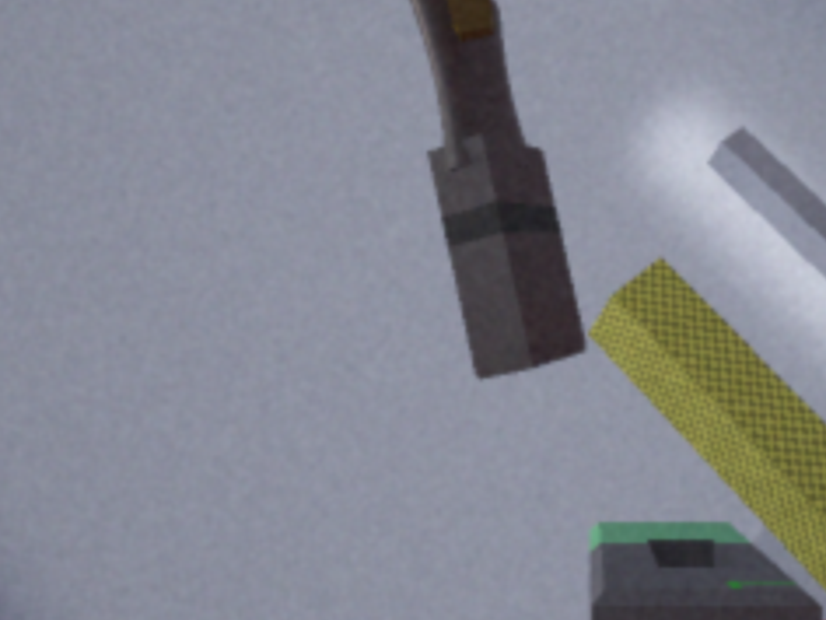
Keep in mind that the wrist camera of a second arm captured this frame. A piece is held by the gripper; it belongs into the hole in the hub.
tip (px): (535, 365)
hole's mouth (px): (688, 552)
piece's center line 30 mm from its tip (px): (482, 121)
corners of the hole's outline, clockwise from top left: (647, 539), (713, 539), (737, 567), (658, 567)
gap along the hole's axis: 2.16 cm
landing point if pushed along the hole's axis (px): (533, 555)

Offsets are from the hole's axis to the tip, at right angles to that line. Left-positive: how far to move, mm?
-17.8 mm

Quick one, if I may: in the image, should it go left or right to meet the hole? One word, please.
right

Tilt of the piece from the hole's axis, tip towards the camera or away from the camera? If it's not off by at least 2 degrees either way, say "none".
away

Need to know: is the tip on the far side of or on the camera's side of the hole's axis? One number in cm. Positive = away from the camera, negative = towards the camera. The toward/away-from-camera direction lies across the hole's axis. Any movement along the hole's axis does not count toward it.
-0.21

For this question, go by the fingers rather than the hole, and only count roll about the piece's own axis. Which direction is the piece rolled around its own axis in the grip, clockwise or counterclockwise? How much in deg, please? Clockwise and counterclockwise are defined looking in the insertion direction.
clockwise, 25 degrees

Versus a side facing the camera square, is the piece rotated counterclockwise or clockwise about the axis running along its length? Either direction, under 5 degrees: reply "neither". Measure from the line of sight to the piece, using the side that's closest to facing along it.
clockwise

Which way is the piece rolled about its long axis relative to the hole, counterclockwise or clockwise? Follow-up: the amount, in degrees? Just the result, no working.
clockwise, 23 degrees

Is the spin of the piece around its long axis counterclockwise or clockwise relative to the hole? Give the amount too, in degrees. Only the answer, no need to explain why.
clockwise, 23 degrees

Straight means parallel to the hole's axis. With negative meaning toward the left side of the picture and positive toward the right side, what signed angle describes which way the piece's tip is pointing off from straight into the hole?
+13°

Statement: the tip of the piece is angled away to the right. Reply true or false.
true
